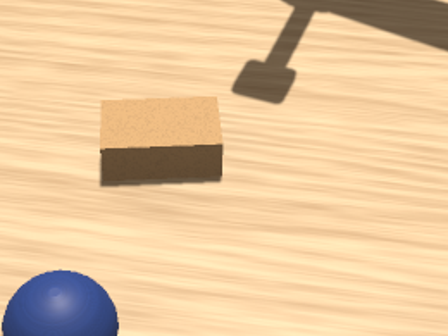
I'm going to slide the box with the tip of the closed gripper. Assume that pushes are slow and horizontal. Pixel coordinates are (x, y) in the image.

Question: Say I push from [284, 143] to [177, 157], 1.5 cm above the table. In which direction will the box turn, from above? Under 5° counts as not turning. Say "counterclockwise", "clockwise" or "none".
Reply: clockwise

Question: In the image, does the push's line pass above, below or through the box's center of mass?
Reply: Below it

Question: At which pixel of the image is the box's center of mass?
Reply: [160, 138]

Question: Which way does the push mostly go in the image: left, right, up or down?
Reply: left
